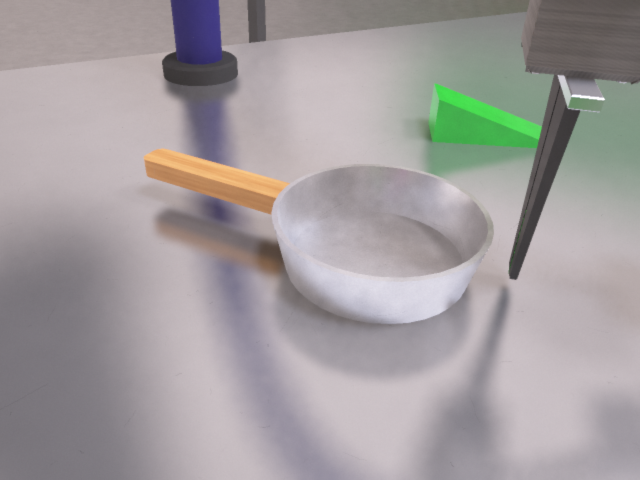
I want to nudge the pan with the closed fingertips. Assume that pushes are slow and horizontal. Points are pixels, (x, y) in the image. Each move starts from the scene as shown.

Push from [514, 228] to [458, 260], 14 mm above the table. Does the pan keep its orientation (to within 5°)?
No

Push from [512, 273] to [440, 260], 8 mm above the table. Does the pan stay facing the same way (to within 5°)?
Yes.

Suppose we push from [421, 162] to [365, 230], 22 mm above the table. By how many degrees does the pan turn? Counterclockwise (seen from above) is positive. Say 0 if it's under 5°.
0

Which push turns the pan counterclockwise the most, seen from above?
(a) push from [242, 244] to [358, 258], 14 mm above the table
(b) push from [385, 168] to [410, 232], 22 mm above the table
(a)
